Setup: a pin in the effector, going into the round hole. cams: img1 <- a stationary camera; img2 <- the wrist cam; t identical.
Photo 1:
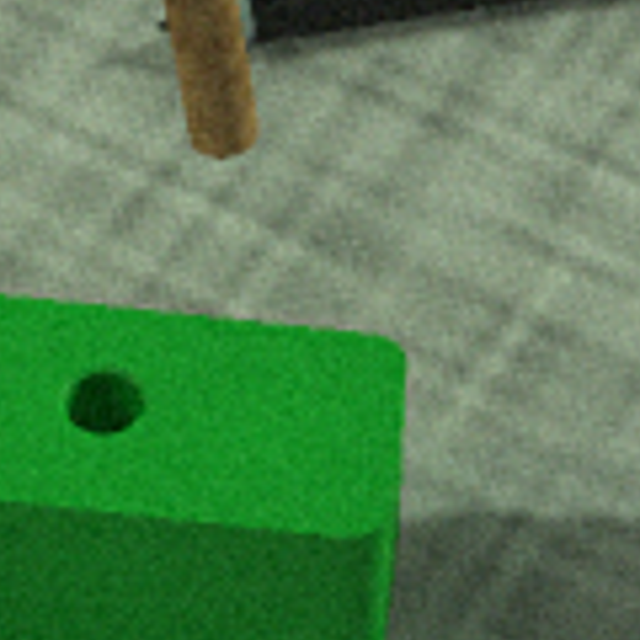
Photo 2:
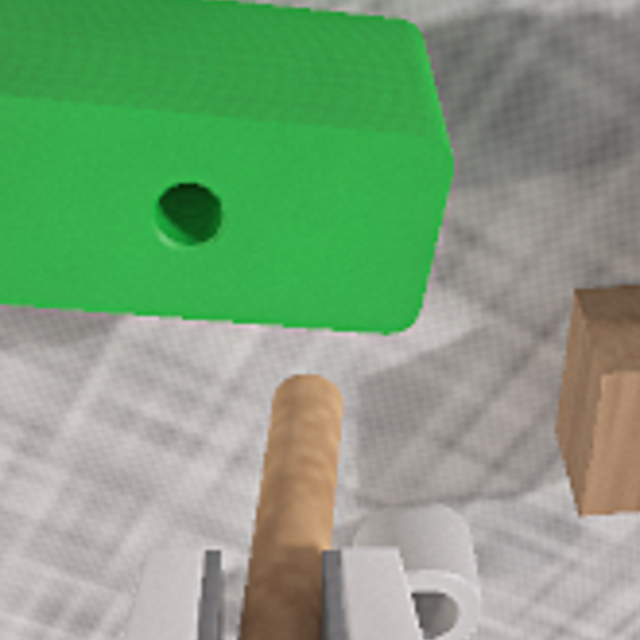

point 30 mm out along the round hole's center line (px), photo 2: (186, 354)
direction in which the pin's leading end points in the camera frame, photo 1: [0.12, 0.70, 0.70]
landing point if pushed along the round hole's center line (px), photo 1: (222, 382)
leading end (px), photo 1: (224, 132)
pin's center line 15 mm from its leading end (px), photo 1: (207, 37)
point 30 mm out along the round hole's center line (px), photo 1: (99, 229)
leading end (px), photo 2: (308, 403)
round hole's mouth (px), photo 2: (188, 217)
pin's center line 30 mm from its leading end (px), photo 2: (284, 600)
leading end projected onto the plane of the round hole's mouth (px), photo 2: (290, 195)
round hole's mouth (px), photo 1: (103, 400)
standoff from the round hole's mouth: 43 mm

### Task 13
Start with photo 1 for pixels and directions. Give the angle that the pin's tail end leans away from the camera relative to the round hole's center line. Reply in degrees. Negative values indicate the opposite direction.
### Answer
1

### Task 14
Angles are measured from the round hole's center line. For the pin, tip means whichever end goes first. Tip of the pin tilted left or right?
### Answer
Right

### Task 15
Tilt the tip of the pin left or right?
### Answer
Left

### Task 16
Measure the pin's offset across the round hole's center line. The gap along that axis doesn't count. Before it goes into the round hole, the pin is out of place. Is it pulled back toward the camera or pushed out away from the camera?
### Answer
Pushed out

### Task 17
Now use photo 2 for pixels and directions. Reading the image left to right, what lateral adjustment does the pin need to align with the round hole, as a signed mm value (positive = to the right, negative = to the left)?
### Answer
-14 mm

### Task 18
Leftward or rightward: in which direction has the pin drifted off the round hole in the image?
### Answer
Rightward
